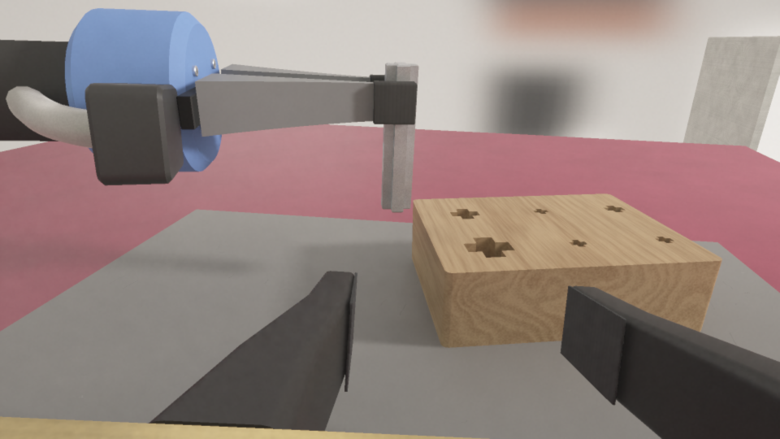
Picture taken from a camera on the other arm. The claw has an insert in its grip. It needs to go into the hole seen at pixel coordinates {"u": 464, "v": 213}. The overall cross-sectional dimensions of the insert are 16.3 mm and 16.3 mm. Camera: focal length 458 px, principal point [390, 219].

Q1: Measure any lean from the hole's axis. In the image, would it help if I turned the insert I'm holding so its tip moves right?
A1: Yes
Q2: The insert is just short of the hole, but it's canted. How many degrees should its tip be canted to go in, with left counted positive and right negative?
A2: -2°
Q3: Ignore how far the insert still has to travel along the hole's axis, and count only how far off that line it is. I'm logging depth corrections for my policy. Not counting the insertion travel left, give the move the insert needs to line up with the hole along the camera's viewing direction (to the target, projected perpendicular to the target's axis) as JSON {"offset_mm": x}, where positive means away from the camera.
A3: {"offset_mm": 12.7}
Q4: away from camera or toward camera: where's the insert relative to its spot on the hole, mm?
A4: toward camera, 12.7 mm
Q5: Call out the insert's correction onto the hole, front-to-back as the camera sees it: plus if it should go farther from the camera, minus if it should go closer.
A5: +12.7 mm
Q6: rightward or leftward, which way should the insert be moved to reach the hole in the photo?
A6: rightward
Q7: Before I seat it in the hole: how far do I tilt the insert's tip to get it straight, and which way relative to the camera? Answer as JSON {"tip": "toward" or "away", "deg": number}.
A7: {"tip": "toward", "deg": 2}
